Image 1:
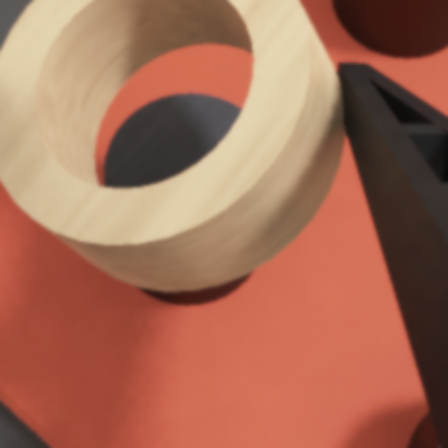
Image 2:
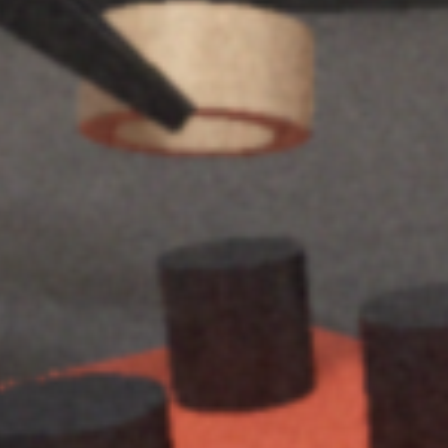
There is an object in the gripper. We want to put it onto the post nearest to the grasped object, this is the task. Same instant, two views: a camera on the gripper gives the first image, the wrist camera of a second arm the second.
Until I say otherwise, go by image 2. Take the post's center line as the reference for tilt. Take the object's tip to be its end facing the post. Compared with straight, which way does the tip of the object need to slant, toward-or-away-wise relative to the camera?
Away from the camera

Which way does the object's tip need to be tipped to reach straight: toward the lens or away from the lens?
Away from the lens, by 20°.

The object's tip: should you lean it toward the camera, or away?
away

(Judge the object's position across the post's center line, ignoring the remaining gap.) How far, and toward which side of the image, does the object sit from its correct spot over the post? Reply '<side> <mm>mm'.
left 3.9mm

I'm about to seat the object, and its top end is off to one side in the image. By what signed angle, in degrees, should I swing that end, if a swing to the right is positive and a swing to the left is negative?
-7°

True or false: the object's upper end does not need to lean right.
true

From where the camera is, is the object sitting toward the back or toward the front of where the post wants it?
back

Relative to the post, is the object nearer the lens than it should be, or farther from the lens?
Farther

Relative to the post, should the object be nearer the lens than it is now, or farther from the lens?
Nearer
